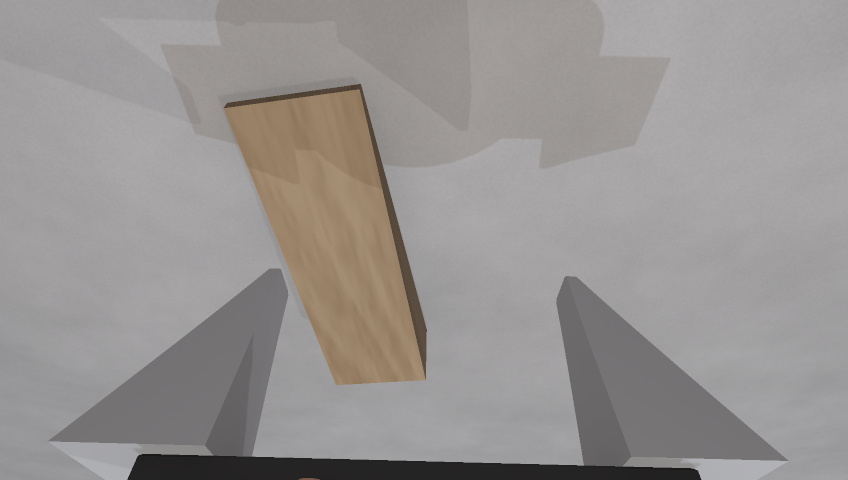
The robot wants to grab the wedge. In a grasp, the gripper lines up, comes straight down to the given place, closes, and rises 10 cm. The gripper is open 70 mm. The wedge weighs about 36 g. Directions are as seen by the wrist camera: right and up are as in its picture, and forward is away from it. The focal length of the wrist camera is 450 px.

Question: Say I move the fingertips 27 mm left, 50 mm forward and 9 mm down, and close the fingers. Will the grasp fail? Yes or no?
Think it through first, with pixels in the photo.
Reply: Open fingertips: (254, 293) and (446, 299)
Their height above the table: 11 mm
Way in: clear.
The fingers overlap it by 7 mm from their tips.
Width at the pads: 39 mm
Once gripped, the pads press on it about 10° from head-on.
Weight: about 36 g
Center of mass: (358, 287), 2 mm horizontally from the middle of where it's gripped
The pads can hold that.
Answer: No

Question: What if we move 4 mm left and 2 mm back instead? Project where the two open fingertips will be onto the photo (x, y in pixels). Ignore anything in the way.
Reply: (263, 281) and (545, 288)

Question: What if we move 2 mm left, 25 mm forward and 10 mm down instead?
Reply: (302, 306) and (527, 312)

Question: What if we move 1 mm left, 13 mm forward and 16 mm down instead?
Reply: (293, 334) and (541, 341)
